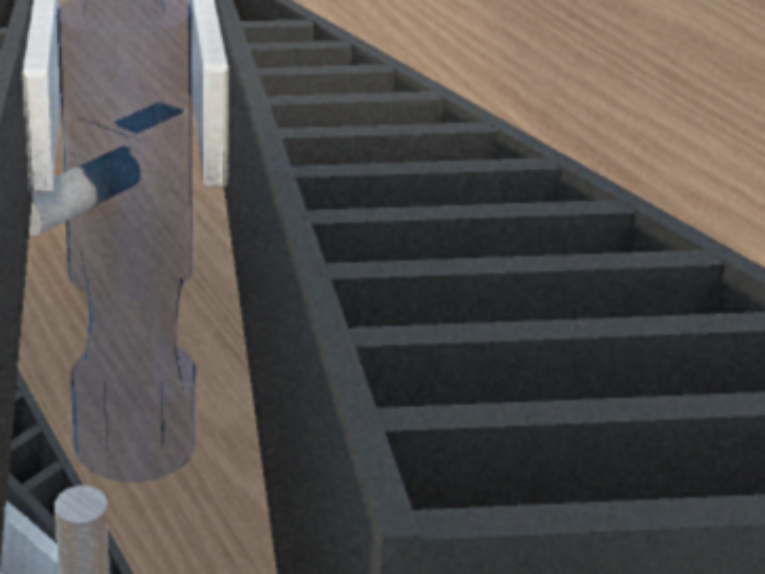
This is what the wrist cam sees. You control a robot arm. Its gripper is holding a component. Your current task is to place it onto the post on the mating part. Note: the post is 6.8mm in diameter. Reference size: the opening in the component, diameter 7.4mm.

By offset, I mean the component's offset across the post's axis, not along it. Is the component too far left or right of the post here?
right
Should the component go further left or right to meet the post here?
left
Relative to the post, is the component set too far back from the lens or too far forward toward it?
Too far forward toward the lens, 3 mm.
